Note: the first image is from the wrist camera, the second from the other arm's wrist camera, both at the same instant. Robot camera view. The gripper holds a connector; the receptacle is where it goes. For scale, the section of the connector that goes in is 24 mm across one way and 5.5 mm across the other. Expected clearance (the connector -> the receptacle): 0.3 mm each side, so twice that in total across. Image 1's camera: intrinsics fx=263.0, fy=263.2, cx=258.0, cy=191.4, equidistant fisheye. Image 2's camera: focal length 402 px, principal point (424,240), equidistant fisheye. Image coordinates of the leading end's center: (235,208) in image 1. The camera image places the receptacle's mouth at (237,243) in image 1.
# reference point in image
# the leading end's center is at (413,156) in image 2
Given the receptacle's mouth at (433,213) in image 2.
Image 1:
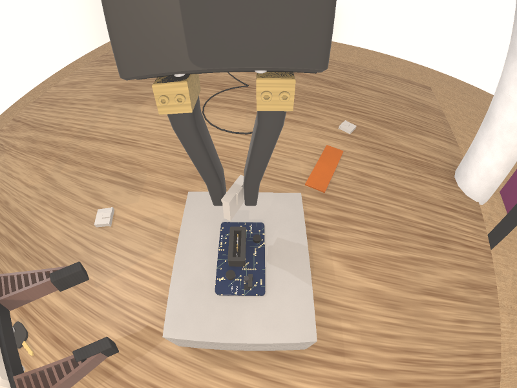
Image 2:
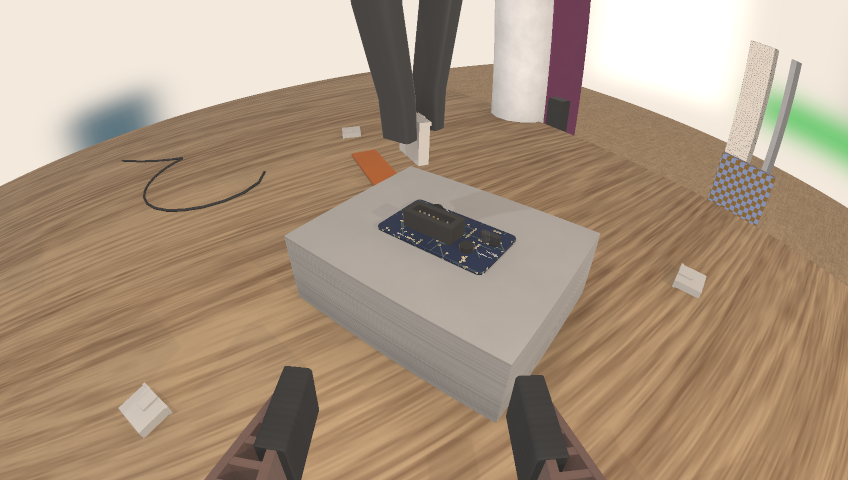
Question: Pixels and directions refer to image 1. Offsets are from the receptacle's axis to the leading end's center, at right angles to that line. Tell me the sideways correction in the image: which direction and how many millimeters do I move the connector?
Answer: Left, 1 mm
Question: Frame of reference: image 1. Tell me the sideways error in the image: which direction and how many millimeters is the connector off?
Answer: Right, 1 mm
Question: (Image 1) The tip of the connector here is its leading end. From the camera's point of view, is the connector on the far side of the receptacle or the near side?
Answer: The far side
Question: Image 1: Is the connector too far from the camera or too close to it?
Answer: Too far from the camera, by 13 mm.
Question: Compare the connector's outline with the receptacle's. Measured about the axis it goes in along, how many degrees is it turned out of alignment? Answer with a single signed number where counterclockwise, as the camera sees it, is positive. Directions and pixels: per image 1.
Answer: -27 degrees
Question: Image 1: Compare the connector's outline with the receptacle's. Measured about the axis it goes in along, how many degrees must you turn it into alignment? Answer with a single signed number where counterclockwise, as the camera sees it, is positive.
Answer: +27 degrees
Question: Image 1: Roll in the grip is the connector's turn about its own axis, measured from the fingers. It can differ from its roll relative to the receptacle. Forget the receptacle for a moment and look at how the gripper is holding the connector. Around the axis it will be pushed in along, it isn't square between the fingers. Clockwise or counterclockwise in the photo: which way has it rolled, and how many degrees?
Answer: clockwise, 27 degrees
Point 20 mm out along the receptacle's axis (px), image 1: (235,229)
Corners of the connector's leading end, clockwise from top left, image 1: (240,195), (246,198), (230,221), (223,218)
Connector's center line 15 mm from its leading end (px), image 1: (235,195)
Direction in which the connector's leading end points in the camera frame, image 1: [-0.05, 0.64, 0.76]
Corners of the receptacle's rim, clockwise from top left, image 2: (411,208), (418,204), (456,219), (449,224)
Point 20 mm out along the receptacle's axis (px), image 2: (433,179)
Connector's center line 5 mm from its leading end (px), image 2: (413,147)
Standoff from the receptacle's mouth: 29 mm
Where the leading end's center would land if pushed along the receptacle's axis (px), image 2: (414,206)
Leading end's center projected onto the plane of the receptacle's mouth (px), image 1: (237,229)
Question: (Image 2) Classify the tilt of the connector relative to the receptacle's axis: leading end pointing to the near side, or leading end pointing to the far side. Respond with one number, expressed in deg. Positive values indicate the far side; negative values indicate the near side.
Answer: -1
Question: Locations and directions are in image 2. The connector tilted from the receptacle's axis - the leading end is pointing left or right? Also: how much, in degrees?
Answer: 2 degrees left
